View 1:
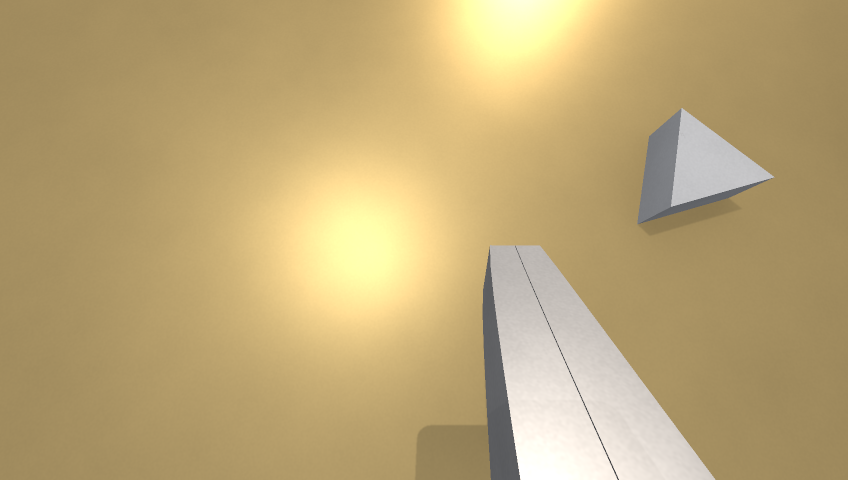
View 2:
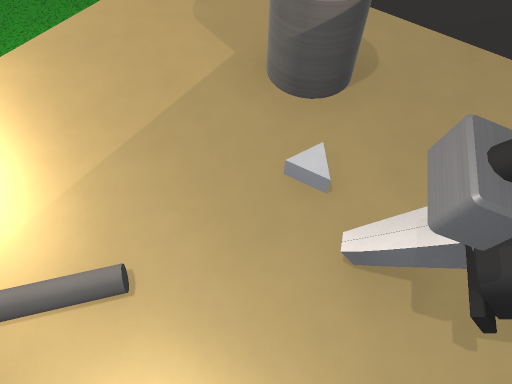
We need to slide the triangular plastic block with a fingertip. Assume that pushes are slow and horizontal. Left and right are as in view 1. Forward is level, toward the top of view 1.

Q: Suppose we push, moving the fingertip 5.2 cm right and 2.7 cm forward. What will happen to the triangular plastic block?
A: It slides, and turns counterclockwise by about 25° (seen from above).

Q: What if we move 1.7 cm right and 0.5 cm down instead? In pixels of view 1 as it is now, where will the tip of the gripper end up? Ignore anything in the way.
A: [562, 270]

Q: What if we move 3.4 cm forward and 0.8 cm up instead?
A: [509, 144]
